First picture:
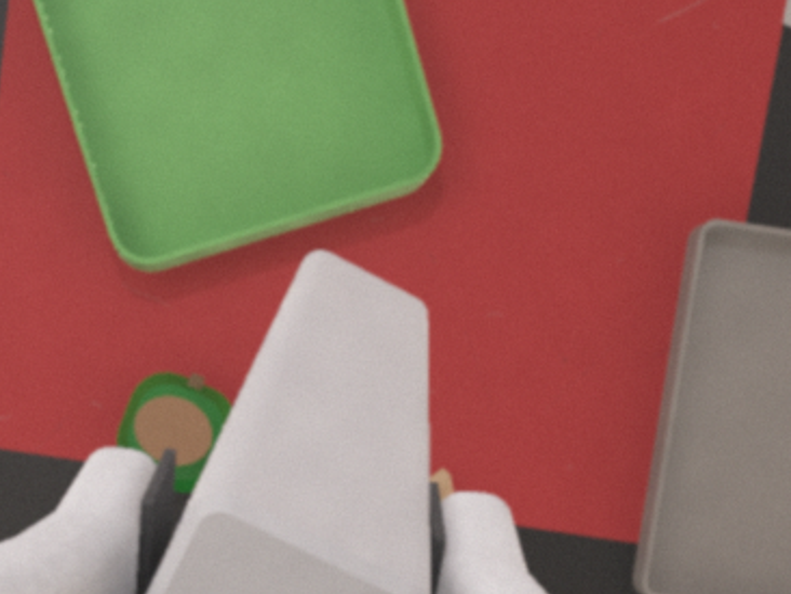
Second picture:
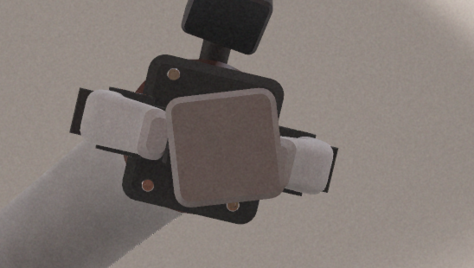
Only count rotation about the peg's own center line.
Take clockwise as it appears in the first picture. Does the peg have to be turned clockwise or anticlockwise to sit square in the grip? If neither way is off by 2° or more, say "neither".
Anticlockwise
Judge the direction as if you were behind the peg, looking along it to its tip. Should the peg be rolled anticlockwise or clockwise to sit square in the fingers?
Anticlockwise
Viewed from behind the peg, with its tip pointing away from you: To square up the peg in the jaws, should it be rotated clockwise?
No
